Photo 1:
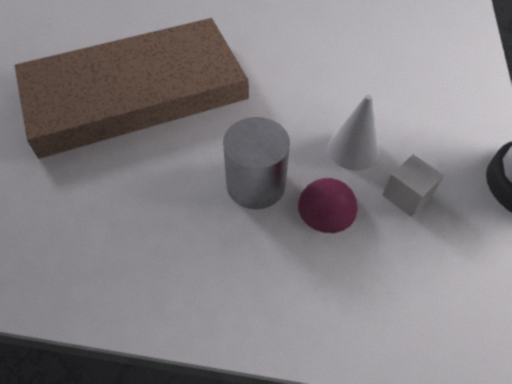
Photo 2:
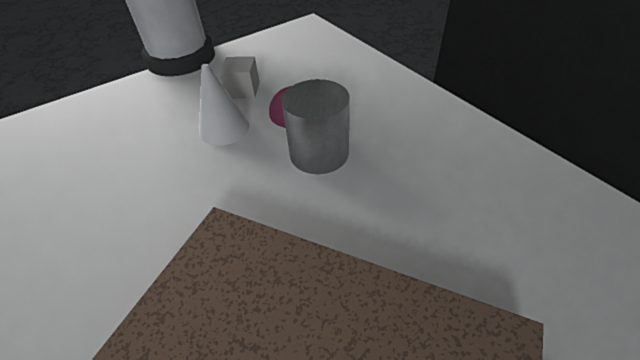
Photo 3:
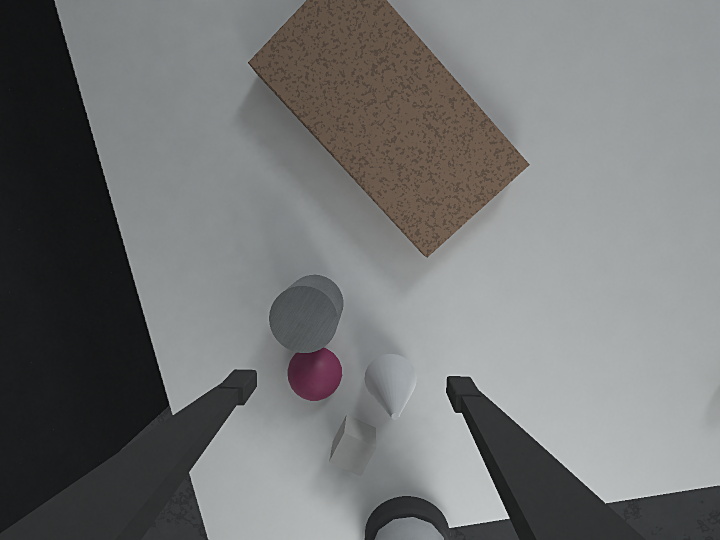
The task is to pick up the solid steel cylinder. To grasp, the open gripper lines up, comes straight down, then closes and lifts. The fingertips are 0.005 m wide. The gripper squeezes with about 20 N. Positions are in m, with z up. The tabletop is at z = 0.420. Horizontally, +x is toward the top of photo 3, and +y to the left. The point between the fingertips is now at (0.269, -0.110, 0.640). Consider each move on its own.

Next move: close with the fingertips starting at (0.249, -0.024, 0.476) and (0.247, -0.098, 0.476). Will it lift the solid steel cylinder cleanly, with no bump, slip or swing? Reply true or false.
true

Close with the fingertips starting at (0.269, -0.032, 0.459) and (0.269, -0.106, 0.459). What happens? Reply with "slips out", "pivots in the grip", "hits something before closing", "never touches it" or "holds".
slips out

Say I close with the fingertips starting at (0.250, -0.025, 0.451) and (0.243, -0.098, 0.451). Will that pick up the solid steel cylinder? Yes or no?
Yes

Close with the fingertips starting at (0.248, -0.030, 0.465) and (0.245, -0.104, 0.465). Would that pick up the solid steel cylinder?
Yes.

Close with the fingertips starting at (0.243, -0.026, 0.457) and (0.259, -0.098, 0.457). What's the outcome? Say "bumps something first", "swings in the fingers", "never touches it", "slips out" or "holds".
holds

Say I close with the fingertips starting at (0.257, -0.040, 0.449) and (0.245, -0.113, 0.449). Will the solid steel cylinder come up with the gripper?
No.

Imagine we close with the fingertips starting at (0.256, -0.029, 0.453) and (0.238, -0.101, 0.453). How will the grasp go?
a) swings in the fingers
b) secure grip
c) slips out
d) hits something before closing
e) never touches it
b

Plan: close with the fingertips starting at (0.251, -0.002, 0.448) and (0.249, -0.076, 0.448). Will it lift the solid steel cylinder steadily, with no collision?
No.

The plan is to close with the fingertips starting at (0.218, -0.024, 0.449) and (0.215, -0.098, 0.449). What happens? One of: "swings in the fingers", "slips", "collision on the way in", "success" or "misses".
misses

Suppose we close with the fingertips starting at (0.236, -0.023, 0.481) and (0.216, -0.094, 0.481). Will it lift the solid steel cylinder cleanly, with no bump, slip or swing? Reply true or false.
false

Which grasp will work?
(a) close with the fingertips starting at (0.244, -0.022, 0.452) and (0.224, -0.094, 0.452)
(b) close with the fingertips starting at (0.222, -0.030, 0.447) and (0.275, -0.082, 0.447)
(b)

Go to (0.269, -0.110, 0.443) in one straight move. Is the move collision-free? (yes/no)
no
